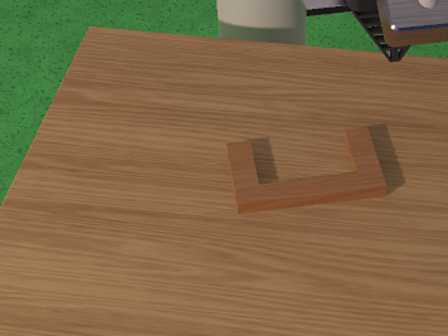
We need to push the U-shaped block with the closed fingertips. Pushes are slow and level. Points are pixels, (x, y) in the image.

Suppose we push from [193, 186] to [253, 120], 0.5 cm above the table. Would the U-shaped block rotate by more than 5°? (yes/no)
yes
